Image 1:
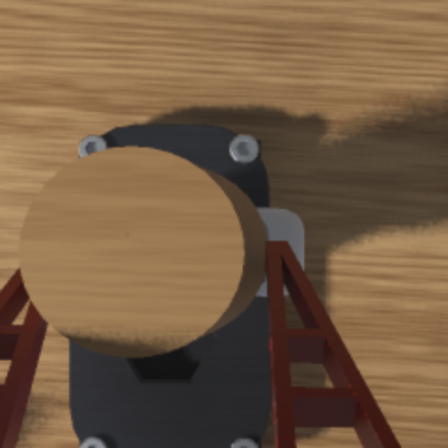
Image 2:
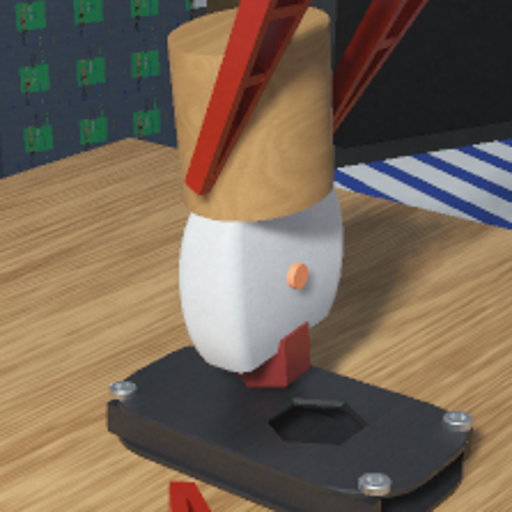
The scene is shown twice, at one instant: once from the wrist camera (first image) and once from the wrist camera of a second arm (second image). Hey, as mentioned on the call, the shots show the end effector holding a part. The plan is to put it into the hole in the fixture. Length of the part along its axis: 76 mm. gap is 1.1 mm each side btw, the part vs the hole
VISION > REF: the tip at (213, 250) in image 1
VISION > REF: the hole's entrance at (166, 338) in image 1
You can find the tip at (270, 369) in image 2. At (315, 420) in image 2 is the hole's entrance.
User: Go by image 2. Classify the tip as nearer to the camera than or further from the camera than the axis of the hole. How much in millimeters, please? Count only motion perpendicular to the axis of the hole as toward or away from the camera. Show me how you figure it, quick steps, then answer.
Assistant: Tip at (270, 369), hole at (315, 420)
Gap along the axis ≈ 2.5 mm
Pushed straight in, it lands at (270, 379)
Its miss has a component of 39.9 px further from the camera
Scale that way ≈ 2.1 px/mm
Offset = 39.9 / 2.1 = 19.0 mm
Final answer: further, 19.0 mm

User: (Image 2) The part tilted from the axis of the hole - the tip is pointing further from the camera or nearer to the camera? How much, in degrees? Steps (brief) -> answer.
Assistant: If it were straight, the part would be seen about 64° from end-on
It's seen about 60° from end-on
Its tail end leans 64 - 60 = 4° nearer to the camera, so its tip points further from the camera
Final answer: further, 4°

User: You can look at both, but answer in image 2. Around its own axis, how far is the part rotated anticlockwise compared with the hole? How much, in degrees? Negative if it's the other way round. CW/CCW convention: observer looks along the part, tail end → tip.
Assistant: -1

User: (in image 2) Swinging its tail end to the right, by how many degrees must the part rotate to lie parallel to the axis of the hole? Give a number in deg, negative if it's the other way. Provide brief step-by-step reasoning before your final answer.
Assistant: Tip at (270, 369)
50 mm back along its center line: (256, 158)
If it were straight, that would be at (277, 151)
The difference has a component of 19.9 px to the left
At about 4.91 px/mm, that's 19.9 / 4.91 = 4.1 mm
Its tail end leans asin(4.1 / 50) = 5° that way, so its tip points to the right
Final answer: 5
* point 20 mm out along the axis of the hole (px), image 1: (157, 349)
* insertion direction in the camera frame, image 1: [0.04, 0.00, 1.00]
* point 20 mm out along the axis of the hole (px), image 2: (319, 335)
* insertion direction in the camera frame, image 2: [0.04, 0.87, 0.50]
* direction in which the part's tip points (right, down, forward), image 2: [0.13, 0.83, 0.55]
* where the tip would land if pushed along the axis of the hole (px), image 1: (213, 250)

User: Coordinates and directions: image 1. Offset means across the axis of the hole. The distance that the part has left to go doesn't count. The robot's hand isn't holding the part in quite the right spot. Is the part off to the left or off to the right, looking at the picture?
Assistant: It's off to the right.
